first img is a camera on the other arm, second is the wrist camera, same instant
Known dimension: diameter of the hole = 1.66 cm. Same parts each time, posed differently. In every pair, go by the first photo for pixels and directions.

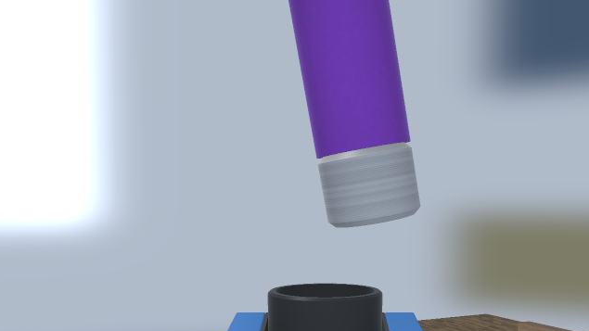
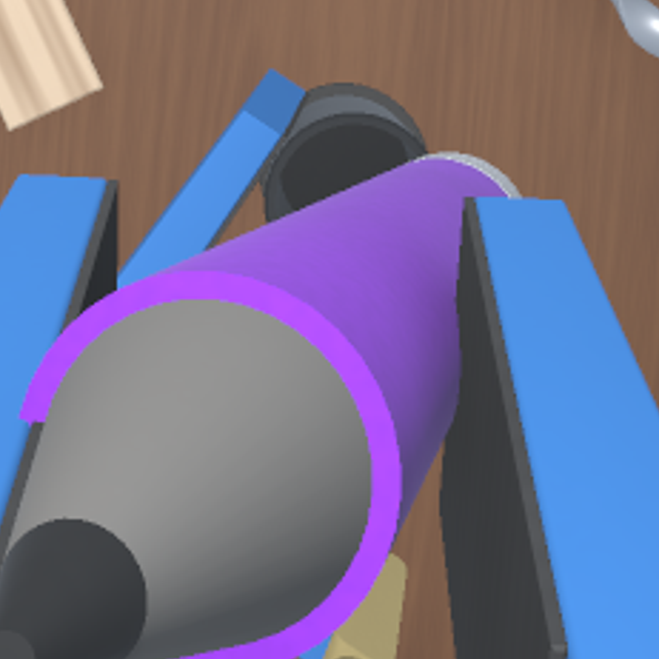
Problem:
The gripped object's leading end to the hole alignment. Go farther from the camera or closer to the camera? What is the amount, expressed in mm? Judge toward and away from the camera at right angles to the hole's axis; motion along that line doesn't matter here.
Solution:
4.0 mm closer

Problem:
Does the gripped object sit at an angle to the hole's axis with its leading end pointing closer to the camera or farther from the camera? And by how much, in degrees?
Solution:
5° farther

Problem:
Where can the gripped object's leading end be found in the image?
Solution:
(374, 219)

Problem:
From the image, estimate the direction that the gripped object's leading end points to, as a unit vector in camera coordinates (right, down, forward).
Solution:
[0.18, 0.97, 0.14]

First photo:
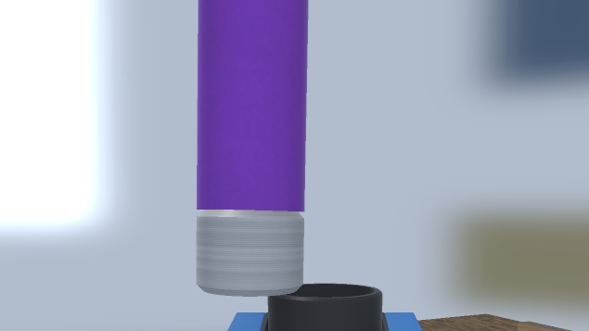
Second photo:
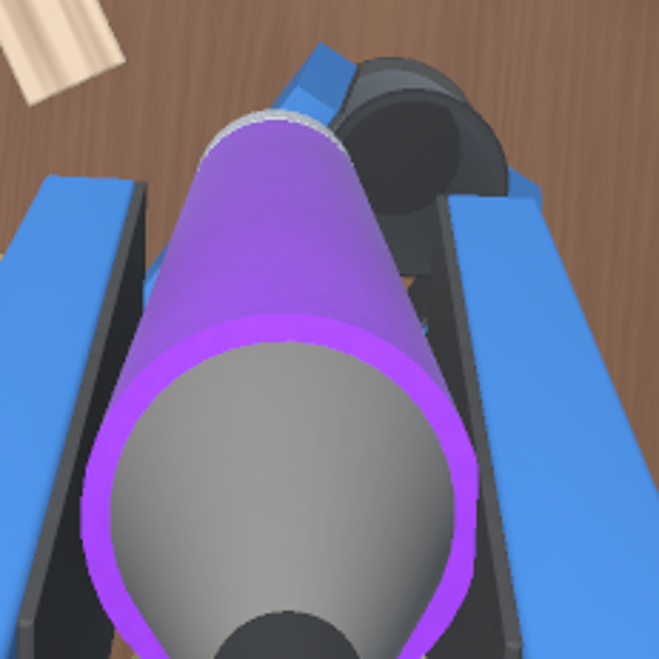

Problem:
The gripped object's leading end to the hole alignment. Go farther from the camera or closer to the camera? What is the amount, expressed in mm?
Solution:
7.2 mm farther

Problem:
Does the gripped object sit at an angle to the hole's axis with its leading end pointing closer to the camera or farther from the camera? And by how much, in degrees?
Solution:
0°

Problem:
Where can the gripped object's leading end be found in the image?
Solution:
(250, 289)

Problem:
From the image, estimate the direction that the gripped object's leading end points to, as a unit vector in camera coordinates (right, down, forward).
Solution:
[-0.02, 1.00, 0.06]

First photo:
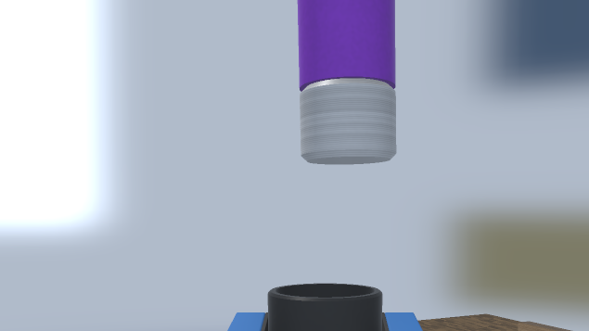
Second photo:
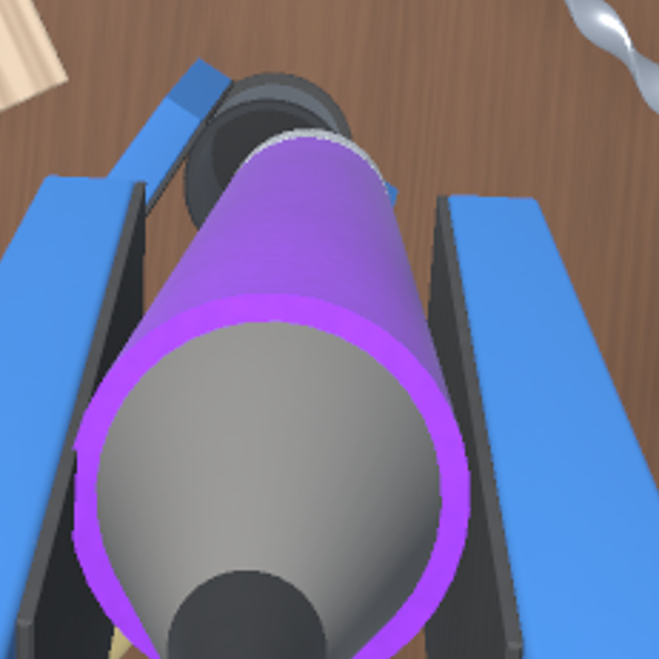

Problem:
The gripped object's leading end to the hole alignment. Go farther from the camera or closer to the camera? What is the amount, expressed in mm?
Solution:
2.3 mm closer

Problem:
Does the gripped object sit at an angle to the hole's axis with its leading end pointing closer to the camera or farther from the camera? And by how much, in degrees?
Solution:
1° farther

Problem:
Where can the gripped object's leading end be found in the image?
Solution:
(348, 160)

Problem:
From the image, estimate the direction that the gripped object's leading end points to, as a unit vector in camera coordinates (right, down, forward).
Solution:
[0.02, 1.00, 0.07]

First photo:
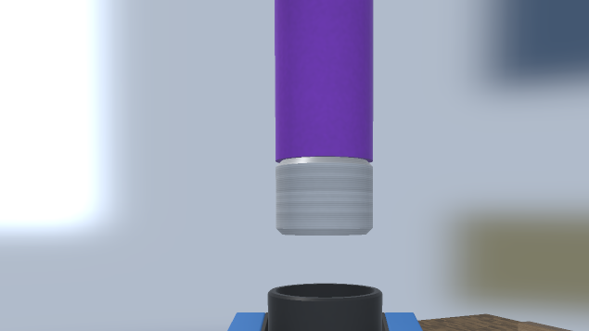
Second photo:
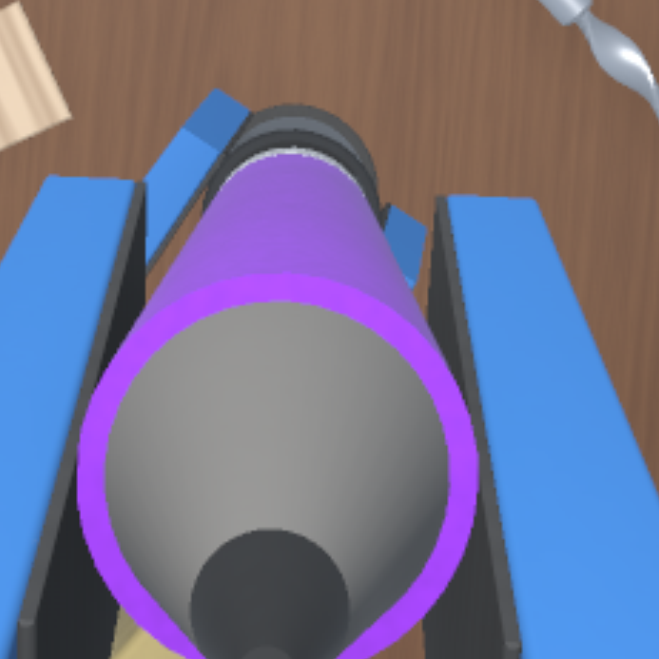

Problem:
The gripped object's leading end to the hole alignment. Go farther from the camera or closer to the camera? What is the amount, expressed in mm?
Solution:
0.1 mm closer

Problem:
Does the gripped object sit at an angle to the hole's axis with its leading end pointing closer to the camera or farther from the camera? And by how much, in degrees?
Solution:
0°

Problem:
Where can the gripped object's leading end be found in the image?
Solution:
(324, 234)

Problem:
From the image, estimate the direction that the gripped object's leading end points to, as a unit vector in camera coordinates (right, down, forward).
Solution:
[0.00, 1.00, 0.06]

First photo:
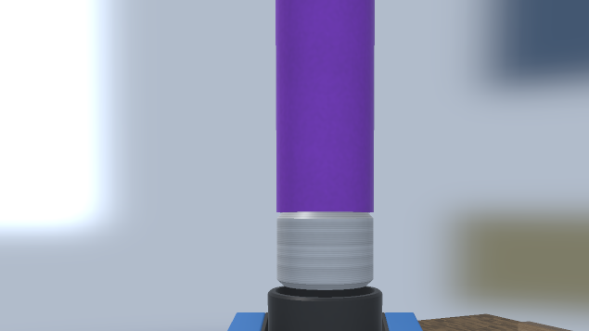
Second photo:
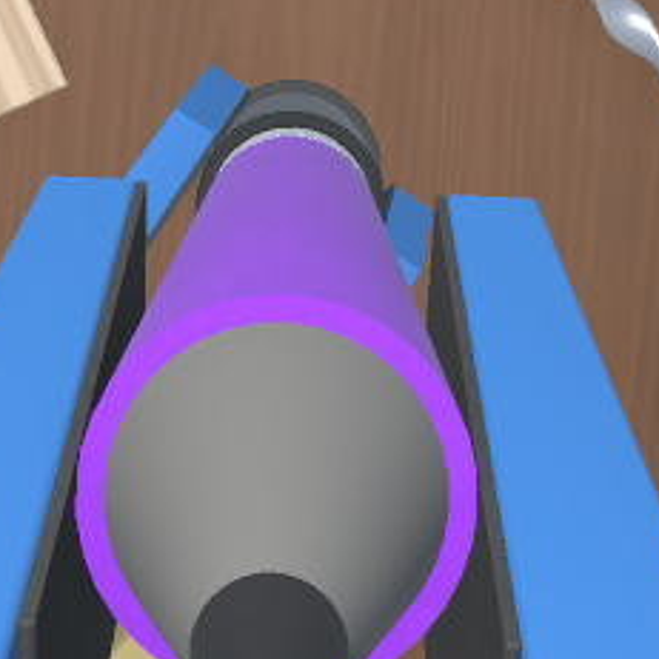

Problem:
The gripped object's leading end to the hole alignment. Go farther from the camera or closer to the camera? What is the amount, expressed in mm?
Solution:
0.0 mm

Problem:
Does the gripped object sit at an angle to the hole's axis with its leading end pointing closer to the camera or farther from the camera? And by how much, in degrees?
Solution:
0°

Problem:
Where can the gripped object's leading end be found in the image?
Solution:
(325, 284)

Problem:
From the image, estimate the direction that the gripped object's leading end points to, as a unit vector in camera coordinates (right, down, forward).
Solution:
[0.00, 1.00, 0.06]

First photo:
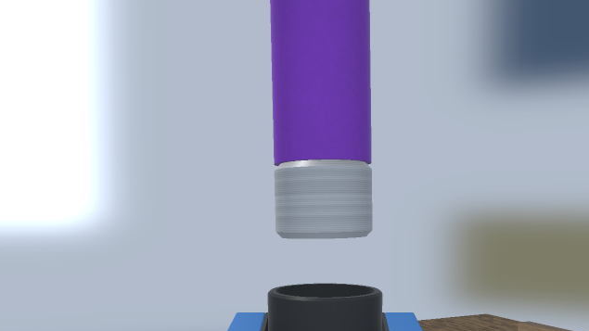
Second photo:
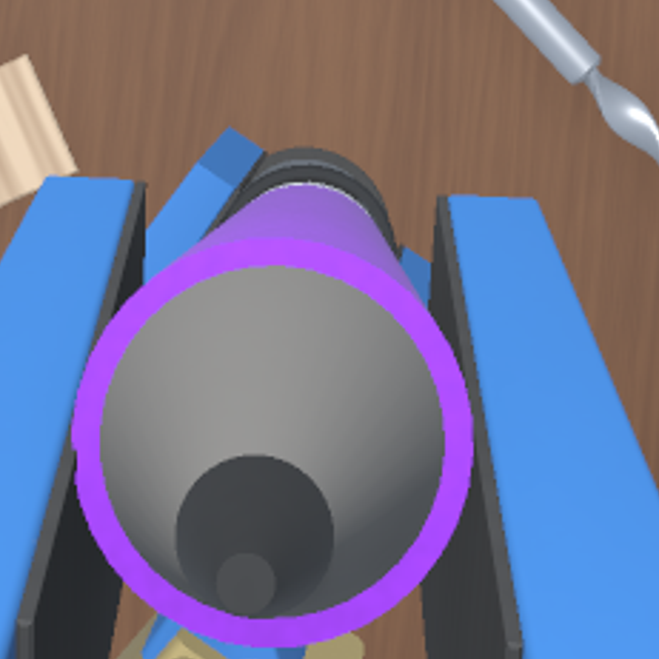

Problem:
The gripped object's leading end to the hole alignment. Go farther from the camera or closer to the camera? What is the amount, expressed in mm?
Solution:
0.1 mm farther

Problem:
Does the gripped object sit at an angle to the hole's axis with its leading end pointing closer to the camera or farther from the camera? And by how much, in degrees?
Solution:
0°

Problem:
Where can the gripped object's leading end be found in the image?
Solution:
(324, 236)

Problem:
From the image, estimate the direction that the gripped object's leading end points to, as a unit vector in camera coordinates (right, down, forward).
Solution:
[0.02, 1.00, 0.07]
